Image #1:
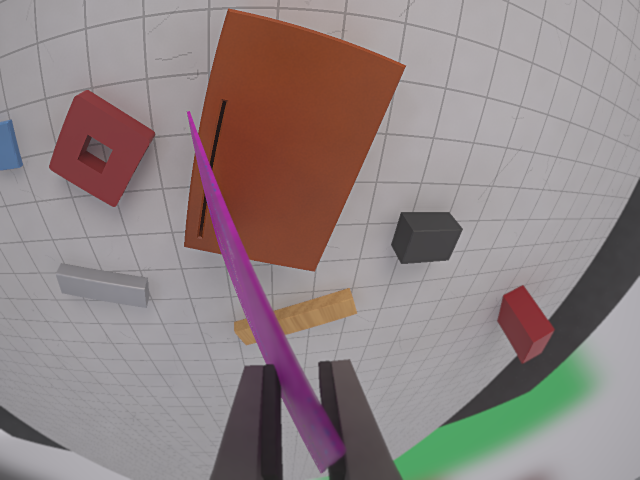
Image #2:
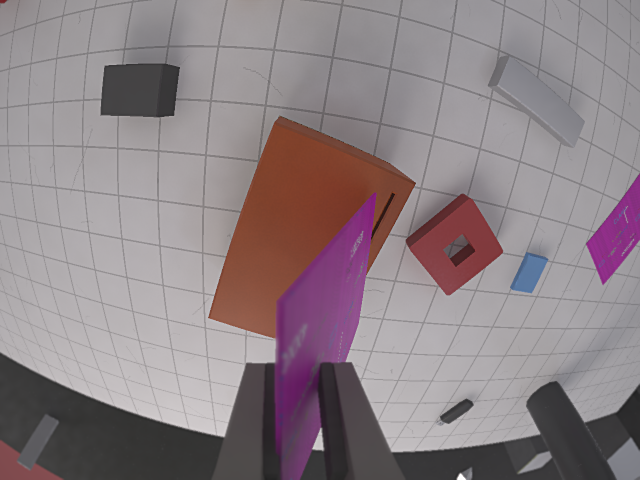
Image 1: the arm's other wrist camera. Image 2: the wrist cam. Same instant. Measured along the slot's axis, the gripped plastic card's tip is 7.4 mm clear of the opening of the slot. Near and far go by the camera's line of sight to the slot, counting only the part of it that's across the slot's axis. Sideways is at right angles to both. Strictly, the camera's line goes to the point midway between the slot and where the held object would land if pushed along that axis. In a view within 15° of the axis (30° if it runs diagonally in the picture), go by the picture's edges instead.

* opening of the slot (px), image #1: (208, 177)
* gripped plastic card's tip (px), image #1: (204, 187)
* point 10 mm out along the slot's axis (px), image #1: (203, 191)
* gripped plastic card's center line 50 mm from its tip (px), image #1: (251, 311)
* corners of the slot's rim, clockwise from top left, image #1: (221, 104), (225, 105), (201, 235), (198, 235)
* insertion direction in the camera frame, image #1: [-0.11, -0.62, 0.78]
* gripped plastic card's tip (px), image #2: (366, 263)
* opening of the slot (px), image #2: (362, 254)
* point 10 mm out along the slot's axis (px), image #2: (367, 266)
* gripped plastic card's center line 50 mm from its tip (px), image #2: (336, 334)
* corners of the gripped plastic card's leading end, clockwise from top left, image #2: (373, 196), (376, 196), (359, 320), (357, 320)
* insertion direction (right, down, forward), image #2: [-0.07, -0.43, 0.90]
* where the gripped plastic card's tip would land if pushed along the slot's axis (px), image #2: (362, 254)
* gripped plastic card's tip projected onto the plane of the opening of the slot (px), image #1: (208, 177)

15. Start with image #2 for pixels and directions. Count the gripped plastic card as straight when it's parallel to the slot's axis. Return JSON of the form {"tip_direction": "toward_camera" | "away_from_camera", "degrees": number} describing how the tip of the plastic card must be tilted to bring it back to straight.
{"tip_direction": "toward_camera", "degrees": 16}

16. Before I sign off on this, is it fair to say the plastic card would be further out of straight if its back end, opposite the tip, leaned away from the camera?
No

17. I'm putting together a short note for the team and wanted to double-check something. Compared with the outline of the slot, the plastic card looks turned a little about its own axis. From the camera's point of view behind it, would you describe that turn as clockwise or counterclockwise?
Counterclockwise

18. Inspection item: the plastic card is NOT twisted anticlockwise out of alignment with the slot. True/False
False
